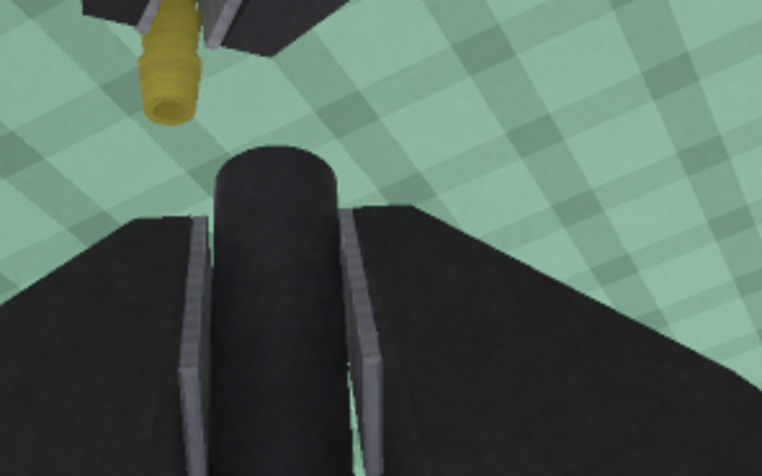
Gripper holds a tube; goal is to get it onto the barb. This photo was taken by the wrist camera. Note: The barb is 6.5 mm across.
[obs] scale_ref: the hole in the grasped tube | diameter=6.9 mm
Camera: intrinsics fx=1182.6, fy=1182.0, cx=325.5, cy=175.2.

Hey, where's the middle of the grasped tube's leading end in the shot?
(275, 183)

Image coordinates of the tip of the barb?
(169, 111)

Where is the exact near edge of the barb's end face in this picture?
(168, 95)

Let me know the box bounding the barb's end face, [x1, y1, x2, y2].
[143, 95, 195, 125]

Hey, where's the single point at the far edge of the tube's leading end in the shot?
(274, 221)

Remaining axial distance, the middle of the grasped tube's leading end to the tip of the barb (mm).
5.4 mm

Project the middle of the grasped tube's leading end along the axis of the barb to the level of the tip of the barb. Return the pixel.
(273, 138)

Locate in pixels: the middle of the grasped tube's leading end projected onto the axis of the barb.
(169, 157)

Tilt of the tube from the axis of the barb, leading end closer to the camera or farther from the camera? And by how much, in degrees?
8° farther

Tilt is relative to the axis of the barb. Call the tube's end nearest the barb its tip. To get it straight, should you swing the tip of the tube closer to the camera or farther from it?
closer

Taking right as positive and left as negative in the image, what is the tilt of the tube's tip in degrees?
2°

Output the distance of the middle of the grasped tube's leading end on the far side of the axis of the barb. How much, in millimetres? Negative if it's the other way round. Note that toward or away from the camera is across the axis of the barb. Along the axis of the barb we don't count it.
5.2
